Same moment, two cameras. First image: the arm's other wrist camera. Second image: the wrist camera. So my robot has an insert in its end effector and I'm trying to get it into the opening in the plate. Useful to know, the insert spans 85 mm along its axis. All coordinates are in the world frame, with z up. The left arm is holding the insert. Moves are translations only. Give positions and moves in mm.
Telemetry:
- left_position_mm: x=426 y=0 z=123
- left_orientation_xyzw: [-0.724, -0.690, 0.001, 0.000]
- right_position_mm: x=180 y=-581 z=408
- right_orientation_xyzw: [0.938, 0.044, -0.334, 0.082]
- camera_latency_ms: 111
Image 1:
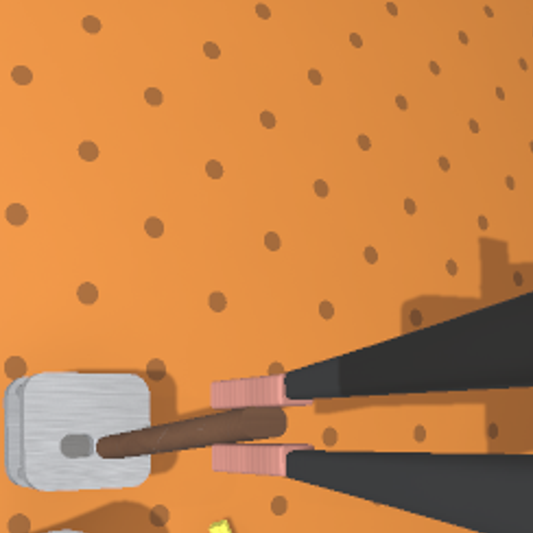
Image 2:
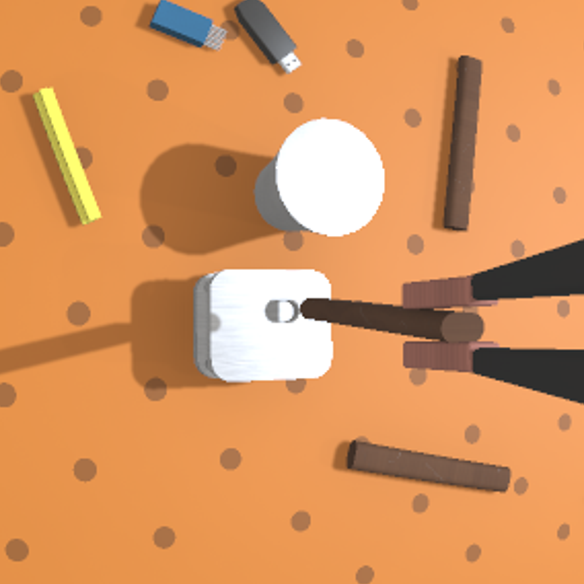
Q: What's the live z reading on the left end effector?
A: 123 mm
